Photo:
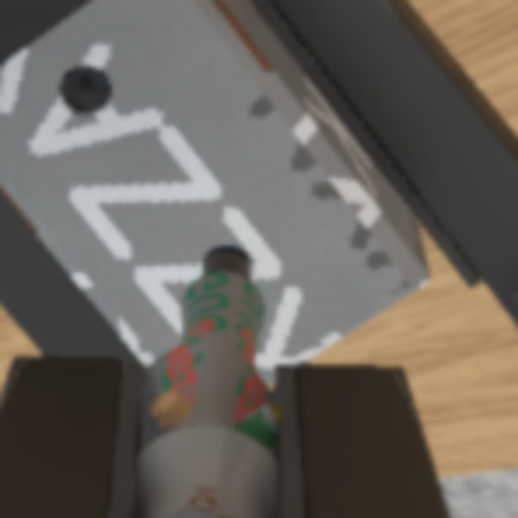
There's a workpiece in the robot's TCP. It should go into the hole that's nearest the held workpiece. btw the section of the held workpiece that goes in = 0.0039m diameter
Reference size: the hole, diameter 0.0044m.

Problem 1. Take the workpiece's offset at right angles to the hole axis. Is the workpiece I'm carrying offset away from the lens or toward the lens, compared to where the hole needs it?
It's offset toward the lens.

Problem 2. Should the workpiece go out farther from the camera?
Yes

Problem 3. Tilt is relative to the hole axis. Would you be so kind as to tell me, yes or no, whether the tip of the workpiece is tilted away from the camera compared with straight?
No

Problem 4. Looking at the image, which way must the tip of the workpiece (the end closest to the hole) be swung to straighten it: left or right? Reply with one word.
left

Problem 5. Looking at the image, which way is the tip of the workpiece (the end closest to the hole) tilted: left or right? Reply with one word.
right

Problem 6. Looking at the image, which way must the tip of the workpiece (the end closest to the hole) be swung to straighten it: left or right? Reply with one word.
left
